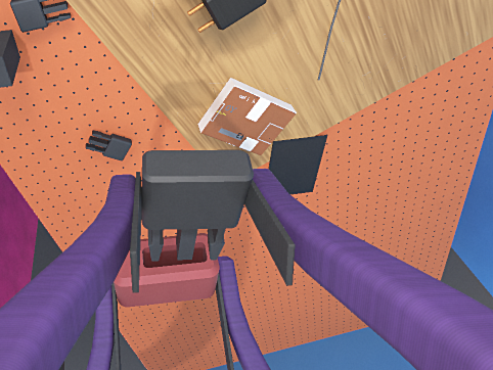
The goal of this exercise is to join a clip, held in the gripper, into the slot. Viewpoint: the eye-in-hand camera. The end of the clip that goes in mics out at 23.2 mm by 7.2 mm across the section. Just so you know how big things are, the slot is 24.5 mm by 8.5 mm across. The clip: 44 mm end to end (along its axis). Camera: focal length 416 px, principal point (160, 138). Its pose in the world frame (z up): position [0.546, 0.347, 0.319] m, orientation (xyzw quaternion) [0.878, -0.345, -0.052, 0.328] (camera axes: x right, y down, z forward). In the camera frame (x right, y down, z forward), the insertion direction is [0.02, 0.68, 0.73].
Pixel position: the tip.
(183, 250)
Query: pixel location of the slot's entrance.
(174, 254)
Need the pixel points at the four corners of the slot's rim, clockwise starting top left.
(142, 248), (204, 241), (208, 261), (143, 268)
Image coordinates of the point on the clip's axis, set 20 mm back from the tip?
(189, 216)
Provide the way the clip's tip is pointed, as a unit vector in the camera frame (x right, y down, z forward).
[-0.04, 0.68, 0.73]
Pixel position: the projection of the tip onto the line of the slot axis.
(175, 219)
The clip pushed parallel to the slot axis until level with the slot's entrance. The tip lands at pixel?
(181, 283)
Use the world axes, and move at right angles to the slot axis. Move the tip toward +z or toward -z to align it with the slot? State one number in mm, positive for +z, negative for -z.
-12
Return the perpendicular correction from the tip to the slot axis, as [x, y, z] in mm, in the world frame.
[0.4, 1.9, -11.5]
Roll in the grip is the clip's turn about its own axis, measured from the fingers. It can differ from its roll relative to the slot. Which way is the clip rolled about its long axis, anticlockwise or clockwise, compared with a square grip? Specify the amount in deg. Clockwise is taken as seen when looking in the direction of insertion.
0 degrees
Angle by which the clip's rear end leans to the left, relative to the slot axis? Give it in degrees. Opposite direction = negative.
-3
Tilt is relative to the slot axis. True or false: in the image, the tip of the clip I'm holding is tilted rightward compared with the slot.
False
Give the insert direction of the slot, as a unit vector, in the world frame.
[-0.61, -0.78, -0.15]
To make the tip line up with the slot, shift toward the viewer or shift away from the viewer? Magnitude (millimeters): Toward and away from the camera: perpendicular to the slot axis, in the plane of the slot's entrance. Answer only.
Away, 11 mm
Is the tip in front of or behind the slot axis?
In front
